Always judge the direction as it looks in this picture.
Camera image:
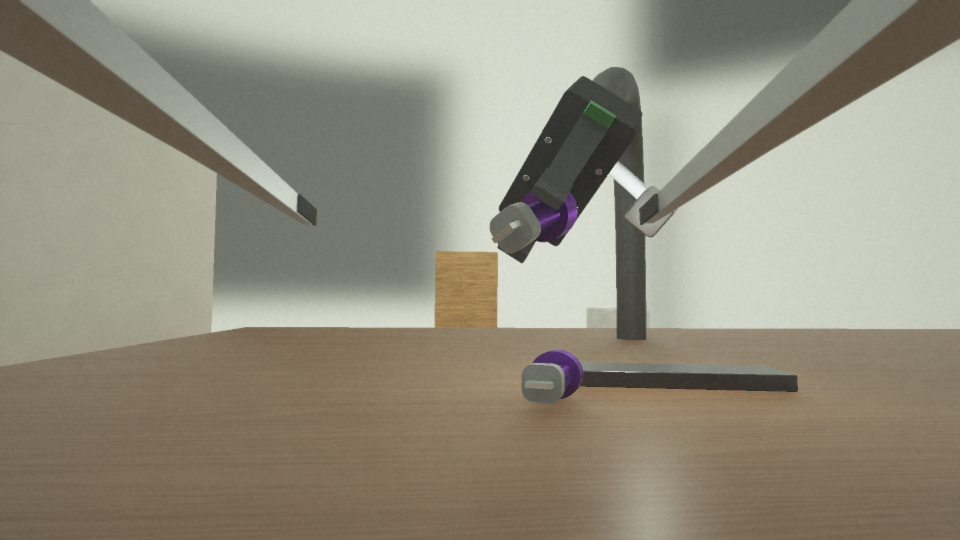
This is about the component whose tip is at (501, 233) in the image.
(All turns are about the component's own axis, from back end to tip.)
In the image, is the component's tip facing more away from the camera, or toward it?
toward

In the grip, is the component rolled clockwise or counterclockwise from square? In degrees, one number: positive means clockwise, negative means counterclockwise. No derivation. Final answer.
18
